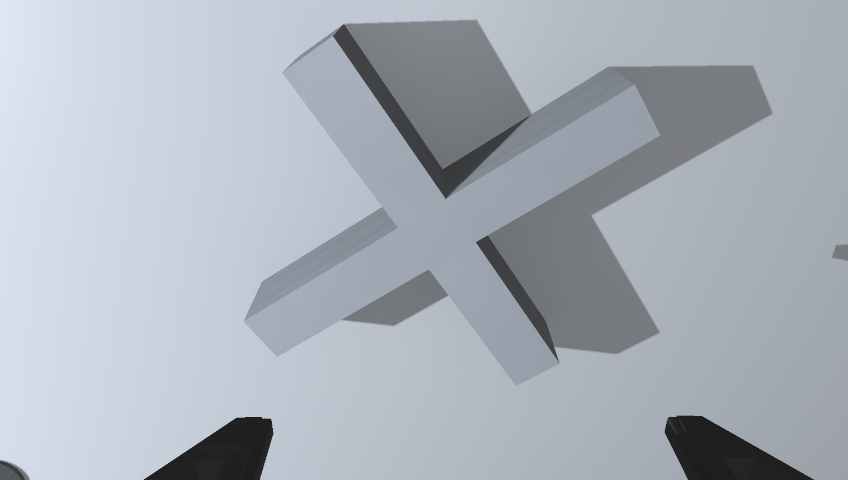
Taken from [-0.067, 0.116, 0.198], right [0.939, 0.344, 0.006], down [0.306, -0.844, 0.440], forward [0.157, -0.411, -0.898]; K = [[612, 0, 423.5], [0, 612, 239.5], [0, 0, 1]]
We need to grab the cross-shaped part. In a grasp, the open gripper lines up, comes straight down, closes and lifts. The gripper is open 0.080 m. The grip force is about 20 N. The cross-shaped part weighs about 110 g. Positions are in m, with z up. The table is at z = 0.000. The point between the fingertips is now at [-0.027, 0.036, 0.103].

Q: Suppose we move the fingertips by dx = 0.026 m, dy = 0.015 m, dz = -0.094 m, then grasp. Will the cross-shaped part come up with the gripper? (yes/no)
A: no

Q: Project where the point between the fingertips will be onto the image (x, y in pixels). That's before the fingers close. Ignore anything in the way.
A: [537, 214]
